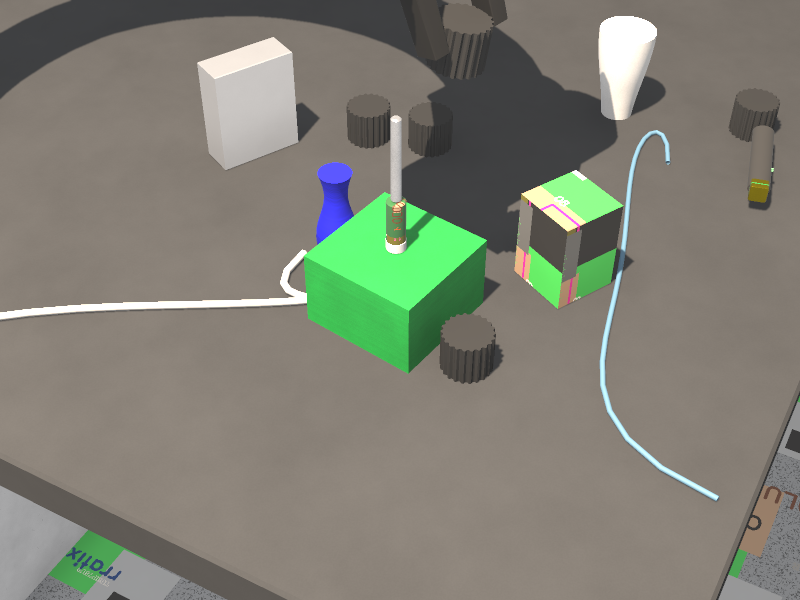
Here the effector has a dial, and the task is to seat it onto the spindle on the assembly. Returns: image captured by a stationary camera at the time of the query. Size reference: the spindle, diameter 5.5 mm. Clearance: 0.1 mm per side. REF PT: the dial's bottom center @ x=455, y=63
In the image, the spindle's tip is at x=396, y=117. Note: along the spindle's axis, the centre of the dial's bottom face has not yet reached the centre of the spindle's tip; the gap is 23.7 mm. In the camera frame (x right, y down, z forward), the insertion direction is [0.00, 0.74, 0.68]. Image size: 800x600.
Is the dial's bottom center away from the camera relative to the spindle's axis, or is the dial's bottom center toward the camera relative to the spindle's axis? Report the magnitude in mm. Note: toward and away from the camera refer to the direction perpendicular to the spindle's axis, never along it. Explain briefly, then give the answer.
Bottom at x=455, y=63, spindle at x=396, y=117
Gap along the axis ≈ 23.7 mm
Pushed straight on, it lands at x=453, y=105
Its miss has a component of 12.8 px away from the camera
Scale that way ≈ 1.15 px/mm
Offset = 12.8 / 1.15 = 11.1 mm
Final answer: away, 11.1 mm
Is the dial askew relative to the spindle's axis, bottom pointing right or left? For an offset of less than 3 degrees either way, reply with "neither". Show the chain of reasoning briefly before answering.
Bottom at x=455, y=63
20 mm back along its center line: x=462, y=25
If it were straight, that would be at x=456, y=25
The difference has a component of 5.8 px right
At about 2.16 px/mm, that's 5.8 / 2.16 = 2.7 mm
Its tail end leans asin(2.7 / 20) = 8° that way, so its bottom points left
Final answer: left
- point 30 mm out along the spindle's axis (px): x=396, y=63
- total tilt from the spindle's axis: 8 degrees
